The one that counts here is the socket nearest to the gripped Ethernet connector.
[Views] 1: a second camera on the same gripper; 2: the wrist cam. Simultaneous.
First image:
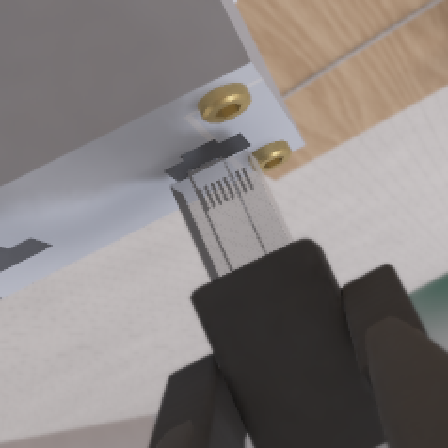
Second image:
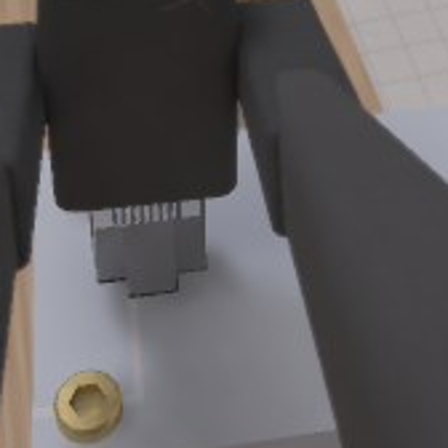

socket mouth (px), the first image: (208, 157)
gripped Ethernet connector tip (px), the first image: (213, 171)
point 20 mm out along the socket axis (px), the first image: (266, 282)
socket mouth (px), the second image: (150, 248)
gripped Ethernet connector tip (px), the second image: (149, 249)
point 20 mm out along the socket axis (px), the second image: (140, 133)
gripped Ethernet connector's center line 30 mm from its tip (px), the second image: (138, 47)
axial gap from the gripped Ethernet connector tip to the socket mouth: 2.8 mm
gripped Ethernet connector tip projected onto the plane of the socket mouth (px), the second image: (150, 264)
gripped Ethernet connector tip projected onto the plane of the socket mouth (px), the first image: (205, 154)
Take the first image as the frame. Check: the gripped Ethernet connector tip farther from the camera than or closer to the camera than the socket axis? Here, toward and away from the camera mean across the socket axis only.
closer
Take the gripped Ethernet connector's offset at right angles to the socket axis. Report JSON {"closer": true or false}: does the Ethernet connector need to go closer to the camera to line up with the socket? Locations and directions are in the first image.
{"closer": false}
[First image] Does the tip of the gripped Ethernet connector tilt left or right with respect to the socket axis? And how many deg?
right, 1°
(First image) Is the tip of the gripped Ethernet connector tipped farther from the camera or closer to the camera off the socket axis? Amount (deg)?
closer, 3°
